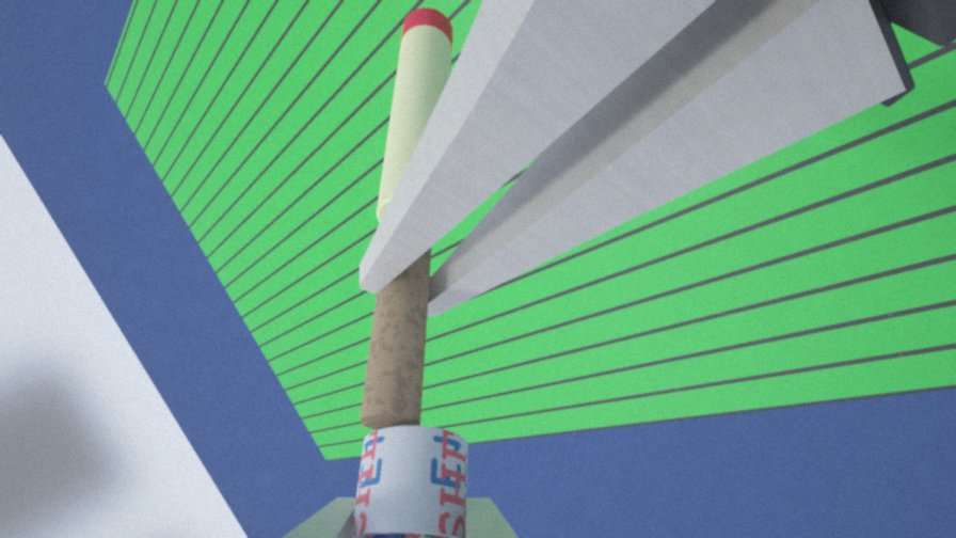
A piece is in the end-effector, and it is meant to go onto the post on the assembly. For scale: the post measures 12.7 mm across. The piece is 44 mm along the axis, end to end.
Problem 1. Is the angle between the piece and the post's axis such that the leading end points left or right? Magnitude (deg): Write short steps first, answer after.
Leading end at (416, 442)
10 mm back along its center line: (412, 490)
If it were straight, that would be at (413, 491)
The difference has a component of 0.6 px left
At about 4.83 px/mm, that's 0.6 / 4.83 = 0.1 mm
Its tail end leans asin(0.1 / 10) = 1° that way, so its leading end points right
Final answer: right, 1°
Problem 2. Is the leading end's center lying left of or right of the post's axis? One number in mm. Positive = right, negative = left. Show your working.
Leading end at (416, 442), post at (390, 423)
Gap along the axis ≈ 2.2 mm
Pushed straight on, it lands at (417, 431)
Its miss has a component of 27.4 px right
Scale that way ≈ 4.66 px/mm
Offset = 27.4 / 4.66 = 5.9 mm
Final answer: 5.9
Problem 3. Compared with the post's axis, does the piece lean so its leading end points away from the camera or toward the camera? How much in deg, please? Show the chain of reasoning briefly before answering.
If it were straight, the piece would be seen about 76° from end-on
It's seen about 73° from end-on
Its tail end leans 76 - 73 = 3° toward the camera, so its leading end points away from the camera
Final answer: away, 3°
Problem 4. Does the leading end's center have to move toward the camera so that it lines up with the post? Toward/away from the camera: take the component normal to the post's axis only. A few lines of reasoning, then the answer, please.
Leading end at (416, 442), post at (390, 423)
Gap along the axis ≈ 2.2 mm
Pushed straight on, it lands at (417, 431)
Its miss has a component of 7.6 px away from the camera
Scale that way ≈ 1.32 px/mm
Offset = 7.6 / 1.32 = 5.8 mm
Final answer: yes
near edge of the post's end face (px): (390, 414)
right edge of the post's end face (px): (420, 424)
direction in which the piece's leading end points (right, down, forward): [0.00, -0.81, 0.59]
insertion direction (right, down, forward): [0.00, -0.83, 0.55]
